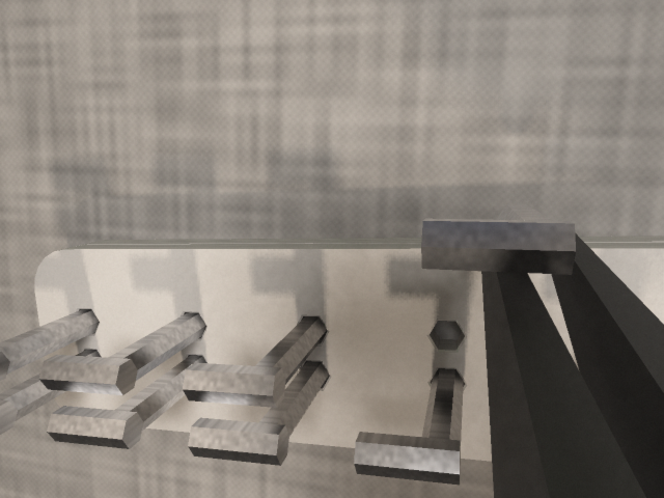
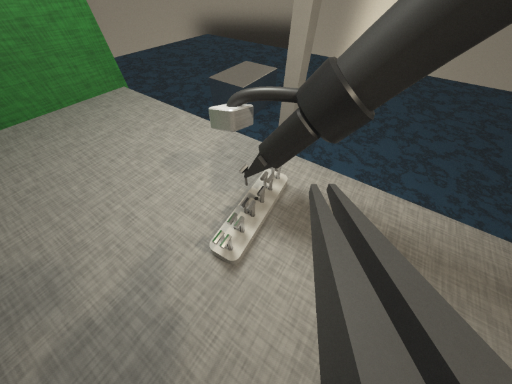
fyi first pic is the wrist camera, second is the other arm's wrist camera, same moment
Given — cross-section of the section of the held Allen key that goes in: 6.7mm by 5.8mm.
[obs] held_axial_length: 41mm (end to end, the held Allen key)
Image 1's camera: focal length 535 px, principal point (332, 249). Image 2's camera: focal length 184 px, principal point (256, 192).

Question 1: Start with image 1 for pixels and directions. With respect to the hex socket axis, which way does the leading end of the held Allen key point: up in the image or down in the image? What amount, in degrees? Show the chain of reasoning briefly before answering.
Leading end at (515, 219)
30 mm back along its center line: (532, 238)
If it were straight, that would be at (532, 247)
The difference has a component of 9.3 px up in the image
At about 7.59 px/mm, that's 9.3 / 7.59 = 1.2 mm
Its rear end leans asin(1.2 / 30) = 2° that way, so its leading end points down in the image
Answer: down, 2 degrees
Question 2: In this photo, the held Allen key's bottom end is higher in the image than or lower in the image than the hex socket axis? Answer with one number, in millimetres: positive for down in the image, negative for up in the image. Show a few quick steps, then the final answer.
Leading end at (515, 219), hex socket at (446, 336)
Gap along the axis ≈ 7.6 mm
Pushed straight in, it lands at (512, 215)
Its miss has a component of 124.2 px up in the image
Scale that way ≈ 4.77 px/mm
Offset = 124.2 / 4.77 = 26.0 mm
Answer: -26.0
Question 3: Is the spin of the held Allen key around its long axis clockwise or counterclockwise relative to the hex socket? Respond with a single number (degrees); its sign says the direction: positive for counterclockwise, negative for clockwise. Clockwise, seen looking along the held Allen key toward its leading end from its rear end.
-2
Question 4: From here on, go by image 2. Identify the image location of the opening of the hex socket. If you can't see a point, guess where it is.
(256, 198)
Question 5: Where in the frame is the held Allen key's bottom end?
(246, 184)
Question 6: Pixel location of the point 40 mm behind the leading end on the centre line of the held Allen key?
(245, 166)
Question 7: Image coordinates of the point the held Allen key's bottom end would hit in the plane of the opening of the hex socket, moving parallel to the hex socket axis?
(246, 187)
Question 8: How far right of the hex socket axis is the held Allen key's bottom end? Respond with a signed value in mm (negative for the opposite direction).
-15.5
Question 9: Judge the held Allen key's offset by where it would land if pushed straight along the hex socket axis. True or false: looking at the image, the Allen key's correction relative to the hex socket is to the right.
True
